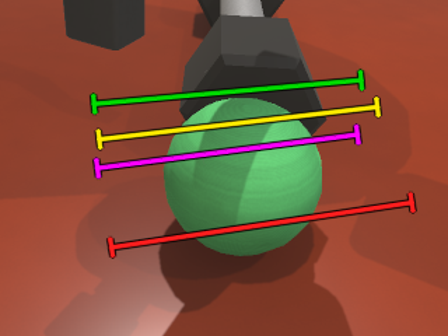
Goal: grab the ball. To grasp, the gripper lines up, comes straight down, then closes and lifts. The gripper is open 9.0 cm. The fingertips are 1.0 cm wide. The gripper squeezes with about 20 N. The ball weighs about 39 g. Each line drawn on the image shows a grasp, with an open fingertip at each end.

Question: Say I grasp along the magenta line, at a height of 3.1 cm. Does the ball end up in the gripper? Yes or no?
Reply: Yes
